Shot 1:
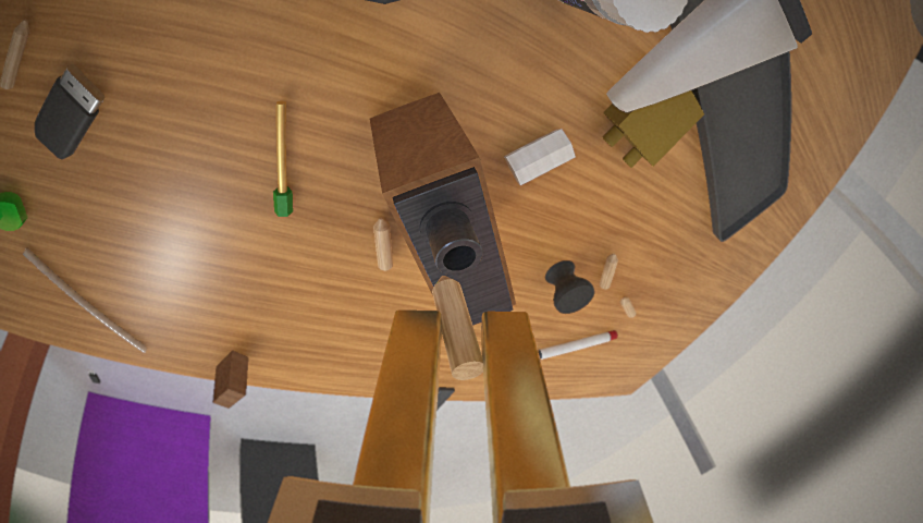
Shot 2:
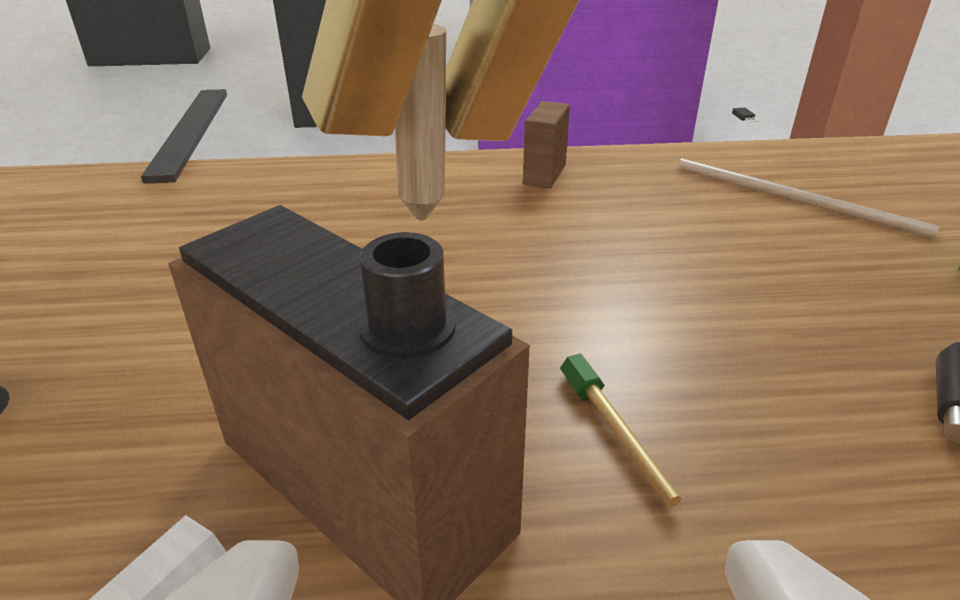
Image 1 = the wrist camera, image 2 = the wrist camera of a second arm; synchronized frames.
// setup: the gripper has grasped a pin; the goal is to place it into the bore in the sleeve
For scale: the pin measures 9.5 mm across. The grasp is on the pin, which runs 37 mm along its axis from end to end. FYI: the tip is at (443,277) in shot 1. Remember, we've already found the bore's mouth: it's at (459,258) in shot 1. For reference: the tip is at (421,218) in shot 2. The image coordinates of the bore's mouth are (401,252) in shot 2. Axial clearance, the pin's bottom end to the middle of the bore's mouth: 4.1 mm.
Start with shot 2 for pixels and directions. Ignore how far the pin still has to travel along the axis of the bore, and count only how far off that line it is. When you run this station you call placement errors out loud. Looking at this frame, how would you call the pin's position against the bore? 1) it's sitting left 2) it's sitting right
2
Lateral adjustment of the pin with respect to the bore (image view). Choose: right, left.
Left
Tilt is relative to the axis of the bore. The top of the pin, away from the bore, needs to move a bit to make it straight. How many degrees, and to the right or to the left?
2.3° to the left
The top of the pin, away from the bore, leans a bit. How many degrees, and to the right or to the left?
2.3° to the right
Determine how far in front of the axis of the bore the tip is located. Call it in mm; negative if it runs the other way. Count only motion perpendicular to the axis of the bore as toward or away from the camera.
-6.0
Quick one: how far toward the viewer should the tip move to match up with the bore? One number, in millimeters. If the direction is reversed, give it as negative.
6.0
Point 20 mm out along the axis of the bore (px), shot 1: (476,303)
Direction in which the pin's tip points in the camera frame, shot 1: [-0.22, -0.67, 0.71]
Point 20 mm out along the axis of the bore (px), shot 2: (393,158)
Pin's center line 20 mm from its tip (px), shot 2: (420,123)
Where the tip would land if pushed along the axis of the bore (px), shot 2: (422,235)
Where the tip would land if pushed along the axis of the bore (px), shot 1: (440,269)
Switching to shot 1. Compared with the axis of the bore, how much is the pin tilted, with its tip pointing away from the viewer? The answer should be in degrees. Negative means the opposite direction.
1.6
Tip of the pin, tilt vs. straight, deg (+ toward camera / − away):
-1.6°
